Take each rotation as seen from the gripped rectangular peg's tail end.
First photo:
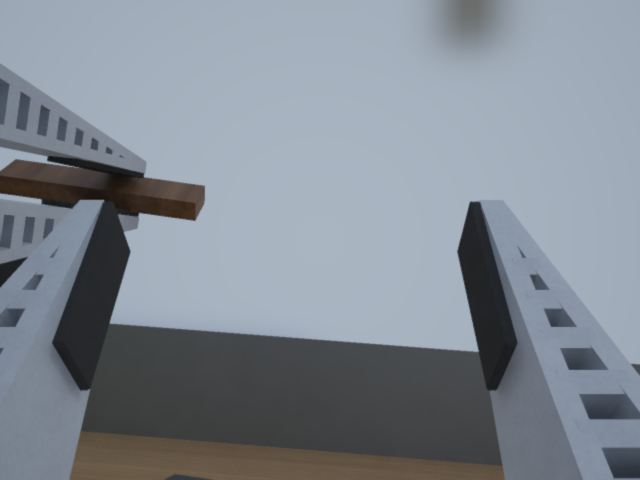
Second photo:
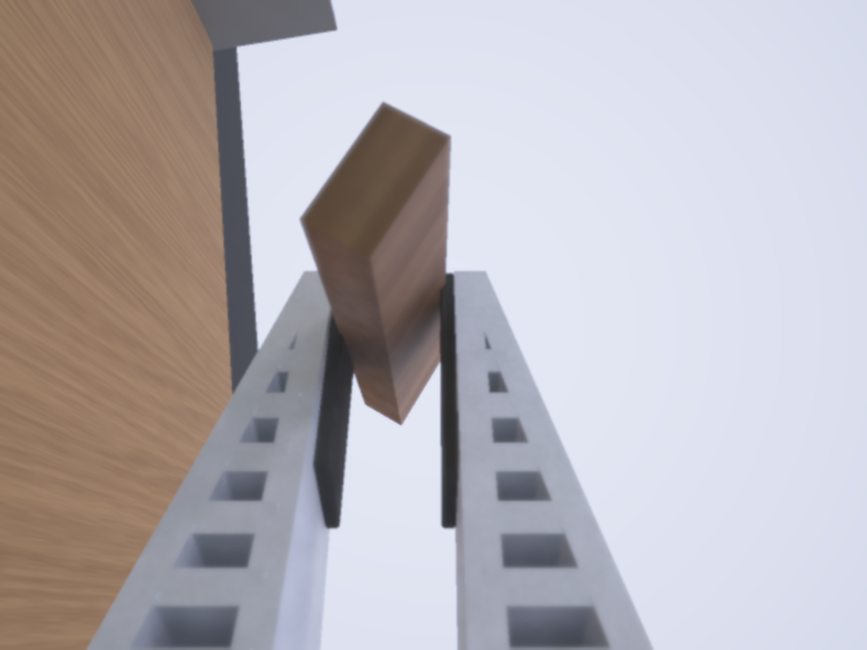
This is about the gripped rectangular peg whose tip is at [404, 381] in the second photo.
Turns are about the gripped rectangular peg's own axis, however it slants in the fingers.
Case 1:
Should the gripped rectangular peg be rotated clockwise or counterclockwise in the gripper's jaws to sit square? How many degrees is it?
Counterclockwise, 30°
